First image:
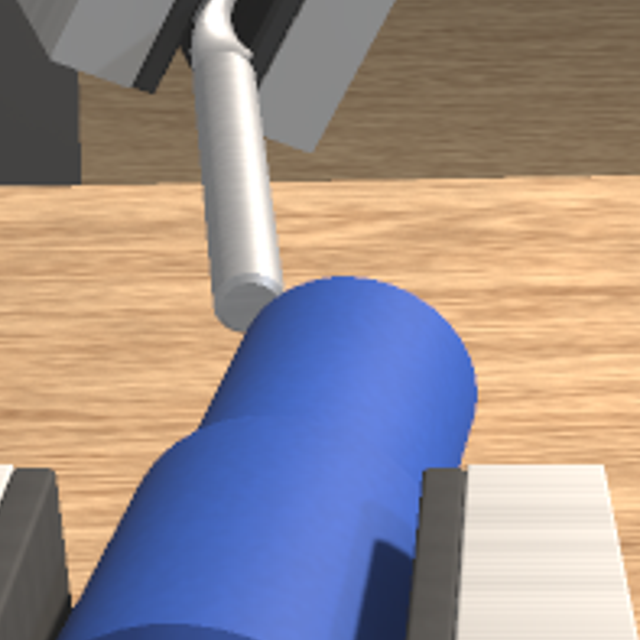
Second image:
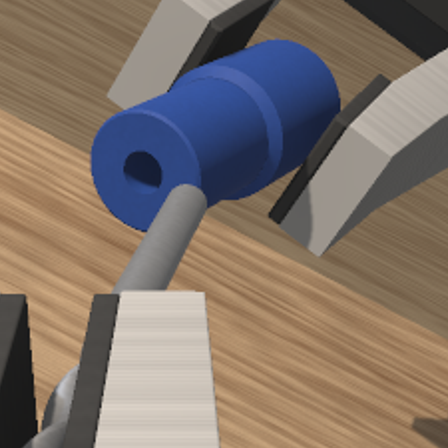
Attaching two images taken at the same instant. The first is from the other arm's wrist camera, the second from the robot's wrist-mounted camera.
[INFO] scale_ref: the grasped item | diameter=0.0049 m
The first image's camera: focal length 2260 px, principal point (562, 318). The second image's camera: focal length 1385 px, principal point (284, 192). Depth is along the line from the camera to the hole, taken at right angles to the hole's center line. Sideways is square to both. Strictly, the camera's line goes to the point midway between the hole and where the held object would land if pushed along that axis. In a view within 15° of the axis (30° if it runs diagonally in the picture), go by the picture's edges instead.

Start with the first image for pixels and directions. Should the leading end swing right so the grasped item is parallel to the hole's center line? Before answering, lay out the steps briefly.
Leading end at (250, 307)
30 mm back along its center line: (225, 95)
If it were straight, that would be at (339, 132)
The difference has a component of 118.4 px left
At about 12.93 px/mm, that's 118.4 / 12.93 = 9.2 mm
Its tail end leans asin(9.2 / 30) = 18° that way, so its leading end points right
=> No
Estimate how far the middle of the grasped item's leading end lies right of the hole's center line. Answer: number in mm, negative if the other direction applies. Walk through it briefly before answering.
Leading end at (250, 307), hole at (357, 382)
Gap along the axis ≈ 3.6 mm
Pushed straight in, it lands at (237, 332)
Its miss has a component of 130.7 px left
Scale that way ≈ 15.31 px/mm
Offset = 130.7 / 15.31 = 8.5 mm
=> -8.5
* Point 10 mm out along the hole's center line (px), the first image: (385, 312)
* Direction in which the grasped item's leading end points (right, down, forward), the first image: [0.17, 0.55, -0.81]
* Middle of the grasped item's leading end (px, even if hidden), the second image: (188, 201)
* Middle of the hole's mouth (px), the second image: (142, 172)
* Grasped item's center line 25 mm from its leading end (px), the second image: (139, 290)
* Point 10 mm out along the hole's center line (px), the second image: (99, 194)
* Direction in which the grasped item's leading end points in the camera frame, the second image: [0.14, -0.36, 0.92]
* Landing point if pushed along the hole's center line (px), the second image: (202, 193)
